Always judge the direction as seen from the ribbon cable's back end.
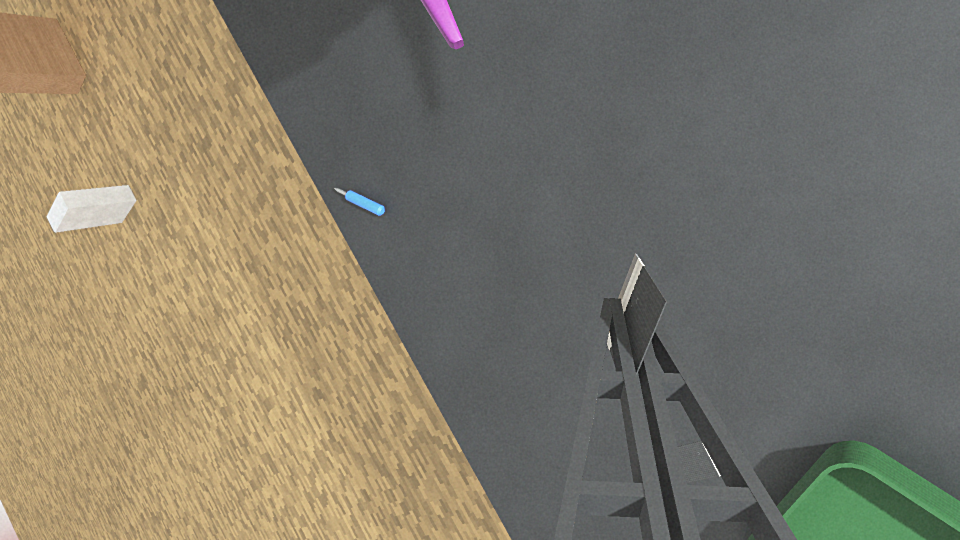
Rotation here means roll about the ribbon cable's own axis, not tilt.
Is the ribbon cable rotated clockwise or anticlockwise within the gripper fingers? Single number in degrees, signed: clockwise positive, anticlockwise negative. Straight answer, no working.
+14.6
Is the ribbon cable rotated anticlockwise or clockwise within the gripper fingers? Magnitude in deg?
clockwise, 14.6°
